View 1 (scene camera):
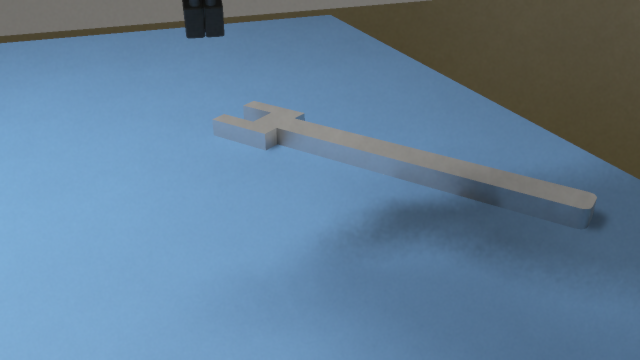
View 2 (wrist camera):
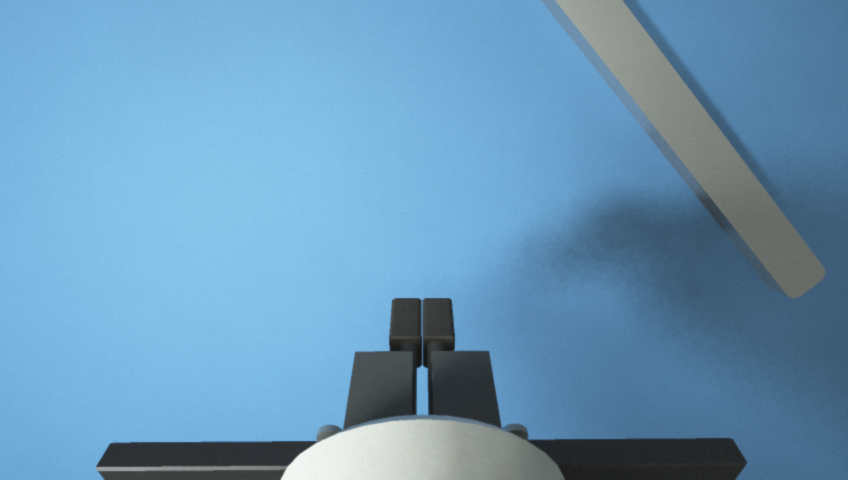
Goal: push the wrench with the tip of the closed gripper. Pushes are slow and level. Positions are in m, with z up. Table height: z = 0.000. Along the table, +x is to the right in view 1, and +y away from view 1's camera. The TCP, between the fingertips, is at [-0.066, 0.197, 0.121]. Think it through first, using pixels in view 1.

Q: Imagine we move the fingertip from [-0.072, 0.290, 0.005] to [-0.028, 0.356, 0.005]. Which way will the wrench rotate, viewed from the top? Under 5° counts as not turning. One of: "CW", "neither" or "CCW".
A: Center of mass: [366, 152]
Path: [235, 163] to [300, 127]
Looking along the push, its line passes 0.072 m left of the center of mass.
Pushing on the left turns it clockwise.
Answer: CW
